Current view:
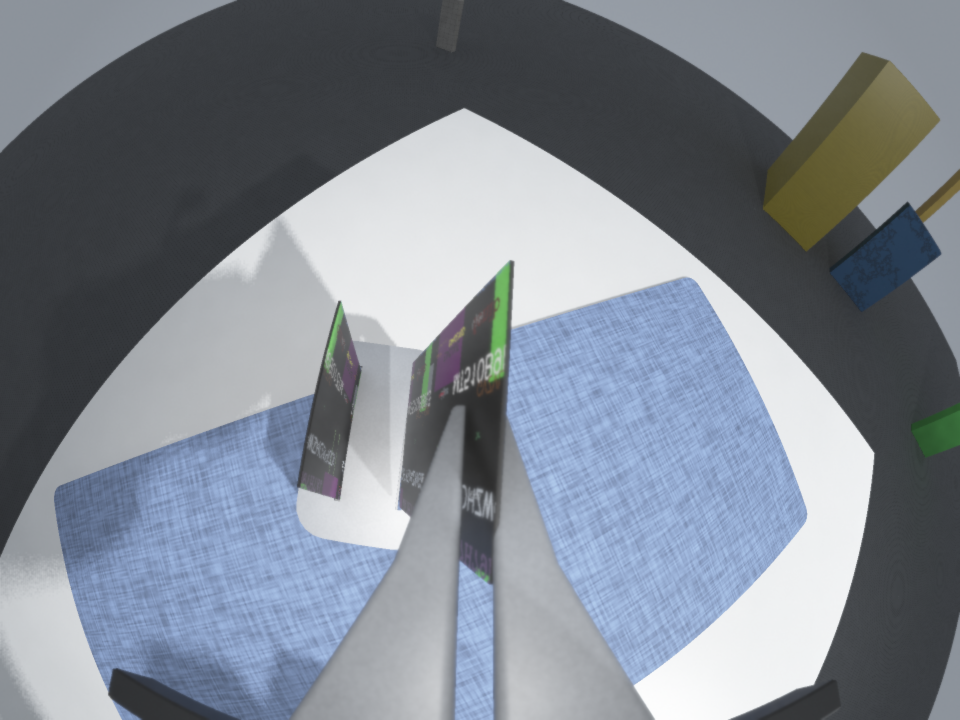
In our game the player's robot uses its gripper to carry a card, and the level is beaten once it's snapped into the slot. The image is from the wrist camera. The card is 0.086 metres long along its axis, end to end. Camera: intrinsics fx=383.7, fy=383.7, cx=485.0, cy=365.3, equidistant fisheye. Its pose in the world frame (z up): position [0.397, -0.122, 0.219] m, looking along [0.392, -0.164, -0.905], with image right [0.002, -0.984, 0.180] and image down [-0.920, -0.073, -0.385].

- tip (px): (406, 434)
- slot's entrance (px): (406, 439)
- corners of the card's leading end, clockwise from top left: (412, 366), (414, 366), (401, 503), (399, 503)
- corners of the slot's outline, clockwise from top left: (412, 373), (418, 373), (401, 510), (394, 509)
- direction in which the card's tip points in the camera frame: [-0.37, 0.20, 0.91]
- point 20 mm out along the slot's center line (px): (405, 427)
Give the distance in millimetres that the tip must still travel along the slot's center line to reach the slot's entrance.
Hard to tell from nearly end-on: probably 0 to 14 mm. A look from the side would settle it.
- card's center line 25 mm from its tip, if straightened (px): (404, 416)
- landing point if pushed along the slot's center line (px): (406, 439)
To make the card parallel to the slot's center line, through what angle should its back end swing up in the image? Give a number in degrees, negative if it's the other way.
9.6
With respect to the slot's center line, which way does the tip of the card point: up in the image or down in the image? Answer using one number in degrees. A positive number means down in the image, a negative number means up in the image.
-9.6
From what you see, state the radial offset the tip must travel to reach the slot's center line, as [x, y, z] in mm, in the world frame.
[-0.1, 0.1, 0.0]
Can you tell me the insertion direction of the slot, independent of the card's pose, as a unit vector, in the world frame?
[0.00, 0.00, -1.00]
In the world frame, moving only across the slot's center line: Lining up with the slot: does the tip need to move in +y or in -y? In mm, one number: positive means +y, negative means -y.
0.1
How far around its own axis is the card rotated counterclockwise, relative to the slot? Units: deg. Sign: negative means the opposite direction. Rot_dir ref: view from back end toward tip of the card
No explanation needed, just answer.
2.7
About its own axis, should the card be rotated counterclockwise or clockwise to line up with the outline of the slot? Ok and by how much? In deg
2.7 degrees clockwise
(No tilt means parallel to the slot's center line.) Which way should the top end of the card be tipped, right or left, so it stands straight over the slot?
It should be tipped left.
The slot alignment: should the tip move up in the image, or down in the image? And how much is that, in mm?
0.1 mm down
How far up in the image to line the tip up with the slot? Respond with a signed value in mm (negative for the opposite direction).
-0.1
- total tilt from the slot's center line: 15.1 degrees
